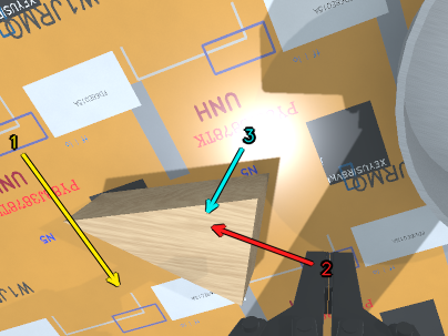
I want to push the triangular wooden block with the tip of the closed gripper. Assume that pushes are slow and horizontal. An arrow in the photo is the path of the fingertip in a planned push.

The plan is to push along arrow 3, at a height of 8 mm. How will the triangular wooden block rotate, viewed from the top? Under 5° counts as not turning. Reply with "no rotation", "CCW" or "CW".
CW
